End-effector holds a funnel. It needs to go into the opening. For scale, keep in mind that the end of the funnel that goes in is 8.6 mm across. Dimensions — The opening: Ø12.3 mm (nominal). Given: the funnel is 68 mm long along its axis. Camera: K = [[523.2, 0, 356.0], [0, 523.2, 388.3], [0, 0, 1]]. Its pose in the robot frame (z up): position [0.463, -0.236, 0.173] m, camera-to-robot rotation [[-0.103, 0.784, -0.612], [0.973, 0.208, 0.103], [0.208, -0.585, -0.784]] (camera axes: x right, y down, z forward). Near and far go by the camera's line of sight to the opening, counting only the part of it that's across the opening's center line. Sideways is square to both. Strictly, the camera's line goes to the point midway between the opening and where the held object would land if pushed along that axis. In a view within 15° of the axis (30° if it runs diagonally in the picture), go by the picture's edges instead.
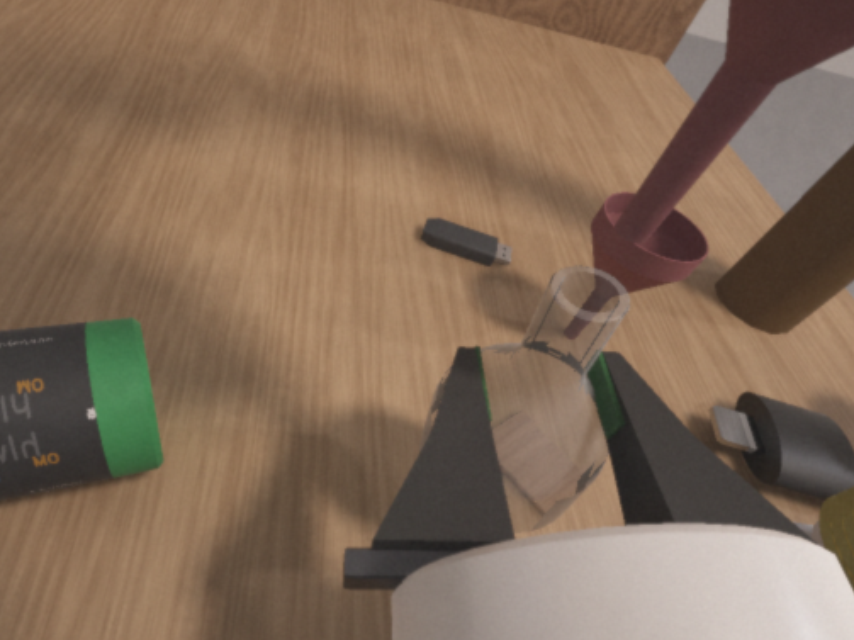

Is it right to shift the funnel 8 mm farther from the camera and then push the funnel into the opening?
No. That move goes the wrong way. Tilt the funnel's tail end 7° left and 5° closer to the camera, pivoting on its leading end. Shift the funnel 8 mm closer to the camera. Then slide it straight in.
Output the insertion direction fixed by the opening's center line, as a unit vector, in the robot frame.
[-0.03, 0.16, -0.99]
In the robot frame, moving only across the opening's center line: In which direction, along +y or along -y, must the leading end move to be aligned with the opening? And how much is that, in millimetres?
5 mm -y
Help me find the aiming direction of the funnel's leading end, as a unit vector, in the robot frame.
[-0.02, 0.01, -1.00]
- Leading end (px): (630, 232)
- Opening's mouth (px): (590, 291)
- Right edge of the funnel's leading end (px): (646, 240)
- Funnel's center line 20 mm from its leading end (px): (702, 137)
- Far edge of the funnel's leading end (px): (634, 225)
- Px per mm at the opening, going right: 5.0
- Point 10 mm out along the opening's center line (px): (611, 253)
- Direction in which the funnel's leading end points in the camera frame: [-0.19, 0.57, 0.80]
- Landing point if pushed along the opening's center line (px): (607, 272)
